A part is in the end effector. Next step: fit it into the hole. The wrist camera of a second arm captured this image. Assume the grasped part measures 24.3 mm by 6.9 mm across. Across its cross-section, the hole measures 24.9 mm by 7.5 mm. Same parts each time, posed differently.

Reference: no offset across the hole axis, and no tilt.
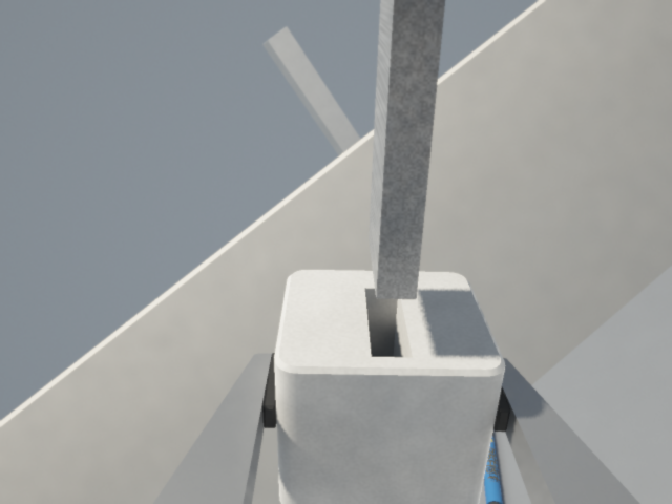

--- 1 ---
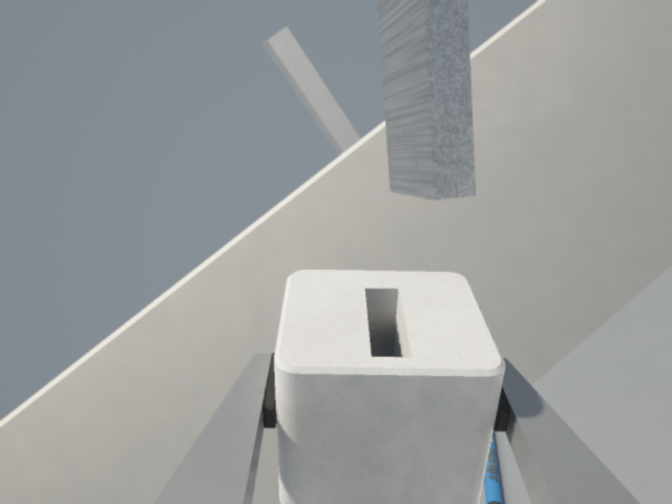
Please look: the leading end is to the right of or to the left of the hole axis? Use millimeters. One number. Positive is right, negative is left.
6
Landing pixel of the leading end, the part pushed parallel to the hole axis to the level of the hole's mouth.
[415, 320]
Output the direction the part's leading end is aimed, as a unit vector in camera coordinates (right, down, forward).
[0.09, 0.98, 0.19]
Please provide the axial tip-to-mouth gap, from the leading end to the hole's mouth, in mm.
27 mm

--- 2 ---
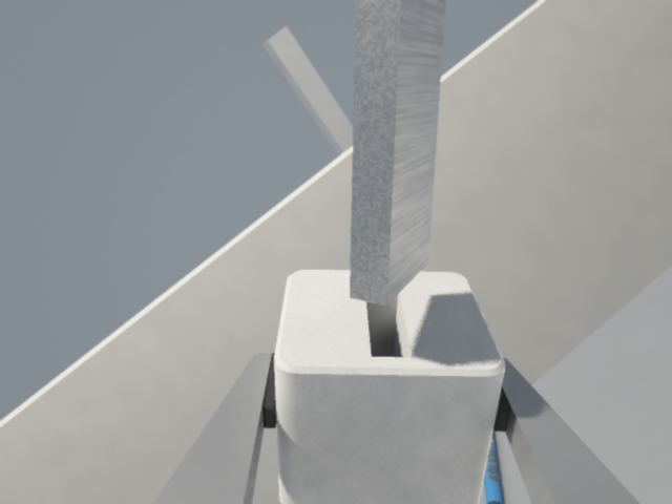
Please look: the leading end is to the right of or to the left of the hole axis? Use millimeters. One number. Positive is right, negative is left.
1
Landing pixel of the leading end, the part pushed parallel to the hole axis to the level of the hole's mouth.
[389, 326]
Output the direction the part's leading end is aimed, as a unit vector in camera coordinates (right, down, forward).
[-0.01, 0.95, 0.30]
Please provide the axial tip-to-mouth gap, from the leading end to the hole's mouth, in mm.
10 mm

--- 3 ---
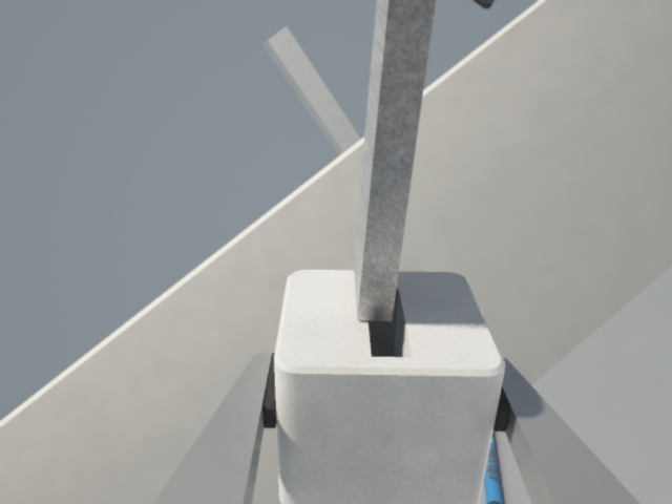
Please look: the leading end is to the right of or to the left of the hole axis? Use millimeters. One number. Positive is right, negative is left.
-4
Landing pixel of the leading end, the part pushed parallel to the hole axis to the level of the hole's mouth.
[370, 291]
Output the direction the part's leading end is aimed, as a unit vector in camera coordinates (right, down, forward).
[-0.06, 0.88, 0.48]
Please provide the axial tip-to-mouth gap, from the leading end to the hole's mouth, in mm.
1 mm
